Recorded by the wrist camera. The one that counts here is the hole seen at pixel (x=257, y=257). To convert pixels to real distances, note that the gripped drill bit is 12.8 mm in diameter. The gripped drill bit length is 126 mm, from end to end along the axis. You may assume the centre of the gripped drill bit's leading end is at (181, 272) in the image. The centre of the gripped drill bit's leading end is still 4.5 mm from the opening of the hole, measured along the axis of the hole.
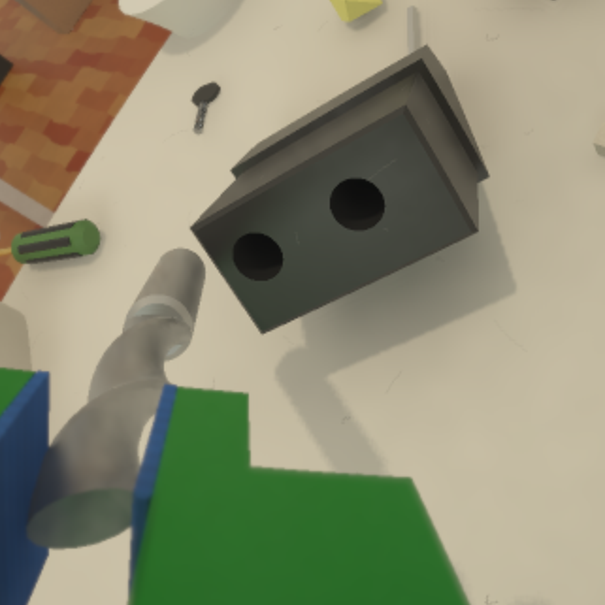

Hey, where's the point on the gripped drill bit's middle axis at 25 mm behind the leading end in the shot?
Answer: (172, 293)
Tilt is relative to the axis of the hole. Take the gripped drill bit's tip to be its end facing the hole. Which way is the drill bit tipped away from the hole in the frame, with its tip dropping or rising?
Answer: dropping
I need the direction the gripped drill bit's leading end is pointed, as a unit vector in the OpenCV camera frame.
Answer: [0.03, -0.23, 0.97]
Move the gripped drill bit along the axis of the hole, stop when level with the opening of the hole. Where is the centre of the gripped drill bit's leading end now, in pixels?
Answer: (187, 264)
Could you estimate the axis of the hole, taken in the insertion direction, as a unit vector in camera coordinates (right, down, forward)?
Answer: [0.31, -0.44, 0.84]
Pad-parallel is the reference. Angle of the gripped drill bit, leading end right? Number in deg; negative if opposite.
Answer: 0
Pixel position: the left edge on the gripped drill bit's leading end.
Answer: (161, 270)
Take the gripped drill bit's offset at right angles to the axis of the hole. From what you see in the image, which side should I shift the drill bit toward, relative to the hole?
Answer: The right
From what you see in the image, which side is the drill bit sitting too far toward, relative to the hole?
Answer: The left
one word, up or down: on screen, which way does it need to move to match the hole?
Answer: up
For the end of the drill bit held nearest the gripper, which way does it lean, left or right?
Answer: right
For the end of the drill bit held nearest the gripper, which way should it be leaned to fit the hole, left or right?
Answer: left
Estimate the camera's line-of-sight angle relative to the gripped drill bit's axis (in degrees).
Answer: 12
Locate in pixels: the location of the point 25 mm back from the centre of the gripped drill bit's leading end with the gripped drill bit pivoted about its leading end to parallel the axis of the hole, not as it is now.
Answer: (142, 317)
